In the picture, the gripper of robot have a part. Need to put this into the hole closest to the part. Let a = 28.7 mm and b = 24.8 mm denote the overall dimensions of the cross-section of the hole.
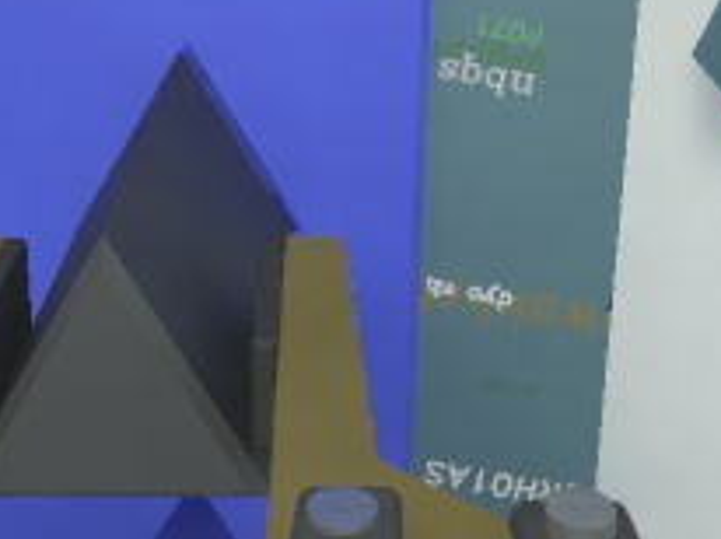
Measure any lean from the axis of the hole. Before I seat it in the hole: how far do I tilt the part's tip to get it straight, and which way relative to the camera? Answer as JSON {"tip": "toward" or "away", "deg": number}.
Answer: {"tip": "toward", "deg": 3}

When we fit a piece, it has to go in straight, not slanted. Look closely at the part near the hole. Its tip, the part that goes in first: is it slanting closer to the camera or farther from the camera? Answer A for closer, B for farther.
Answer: B

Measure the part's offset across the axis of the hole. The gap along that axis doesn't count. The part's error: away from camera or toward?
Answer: Toward the camera.

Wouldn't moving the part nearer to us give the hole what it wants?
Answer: No

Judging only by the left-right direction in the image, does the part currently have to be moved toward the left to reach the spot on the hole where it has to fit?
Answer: No

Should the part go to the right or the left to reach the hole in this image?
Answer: The right
